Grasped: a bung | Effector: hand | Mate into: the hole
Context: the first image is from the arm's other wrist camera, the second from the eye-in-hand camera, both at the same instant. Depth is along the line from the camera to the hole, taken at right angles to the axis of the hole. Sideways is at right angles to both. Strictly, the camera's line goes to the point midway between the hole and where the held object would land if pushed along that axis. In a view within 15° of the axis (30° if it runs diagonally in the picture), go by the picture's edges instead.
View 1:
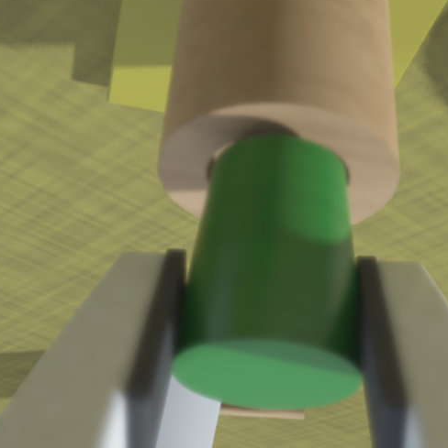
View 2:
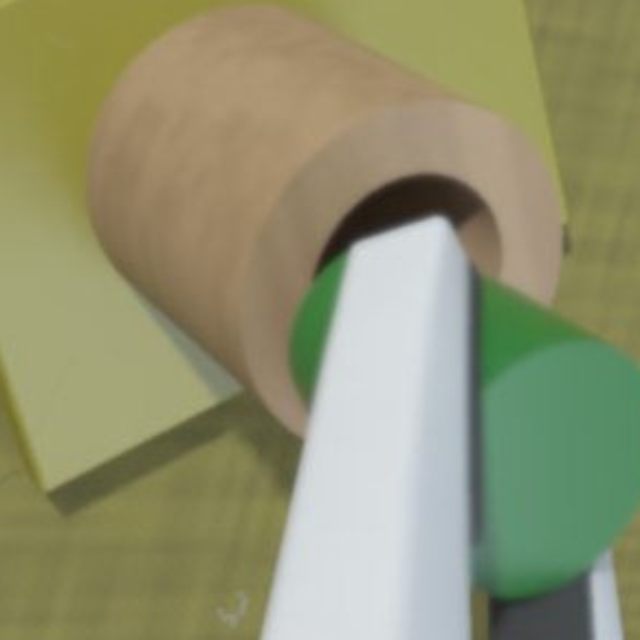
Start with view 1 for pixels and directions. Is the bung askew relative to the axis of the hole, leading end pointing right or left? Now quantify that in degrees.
right, 1.1°
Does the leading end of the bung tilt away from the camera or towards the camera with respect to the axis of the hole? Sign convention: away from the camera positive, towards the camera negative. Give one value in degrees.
0.4
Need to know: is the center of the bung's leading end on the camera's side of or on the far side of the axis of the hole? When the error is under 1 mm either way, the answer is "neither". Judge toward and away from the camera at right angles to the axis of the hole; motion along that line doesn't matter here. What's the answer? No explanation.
camera's side
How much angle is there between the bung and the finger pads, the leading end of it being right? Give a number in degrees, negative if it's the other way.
1.6
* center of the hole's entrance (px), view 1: (277, 177)
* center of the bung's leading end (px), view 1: (279, 174)
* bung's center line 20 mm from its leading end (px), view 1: (268, 333)
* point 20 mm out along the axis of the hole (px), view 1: (271, 327)
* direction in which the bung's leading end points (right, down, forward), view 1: [0.06, -0.78, 0.63]
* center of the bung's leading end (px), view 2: (376, 331)
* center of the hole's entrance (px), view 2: (409, 279)
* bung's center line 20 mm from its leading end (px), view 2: (514, 440)
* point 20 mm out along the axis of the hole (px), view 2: (546, 375)
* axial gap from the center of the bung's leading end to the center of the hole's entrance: 3 mm
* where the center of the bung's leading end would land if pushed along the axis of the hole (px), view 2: (358, 317)
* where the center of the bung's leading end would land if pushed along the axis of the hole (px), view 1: (279, 154)
